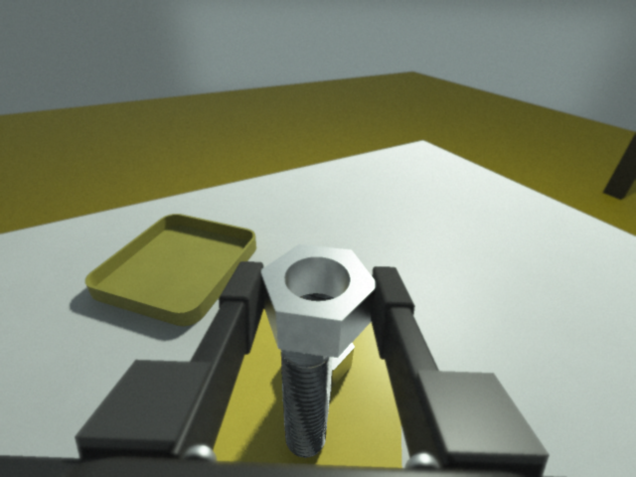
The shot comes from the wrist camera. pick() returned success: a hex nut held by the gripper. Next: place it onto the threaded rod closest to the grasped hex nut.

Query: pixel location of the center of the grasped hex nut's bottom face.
(316, 314)
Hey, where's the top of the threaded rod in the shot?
(306, 343)
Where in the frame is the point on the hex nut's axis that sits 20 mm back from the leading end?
(317, 278)
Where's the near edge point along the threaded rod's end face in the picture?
(306, 365)
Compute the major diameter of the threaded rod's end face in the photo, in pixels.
49 px
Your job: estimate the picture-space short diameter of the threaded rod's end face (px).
40 px
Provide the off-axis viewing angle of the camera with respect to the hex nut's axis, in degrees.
42 degrees
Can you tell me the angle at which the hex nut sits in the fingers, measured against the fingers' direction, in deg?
72 degrees
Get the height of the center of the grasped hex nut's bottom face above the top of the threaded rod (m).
0.019 m
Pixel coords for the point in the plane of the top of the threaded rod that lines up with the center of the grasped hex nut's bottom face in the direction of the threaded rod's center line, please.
(315, 344)
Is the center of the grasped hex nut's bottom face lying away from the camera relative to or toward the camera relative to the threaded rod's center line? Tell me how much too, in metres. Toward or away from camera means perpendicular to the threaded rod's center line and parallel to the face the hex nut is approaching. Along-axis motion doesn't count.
0.000 m
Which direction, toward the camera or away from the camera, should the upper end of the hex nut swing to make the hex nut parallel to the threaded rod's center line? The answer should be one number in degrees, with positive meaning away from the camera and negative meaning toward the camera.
0
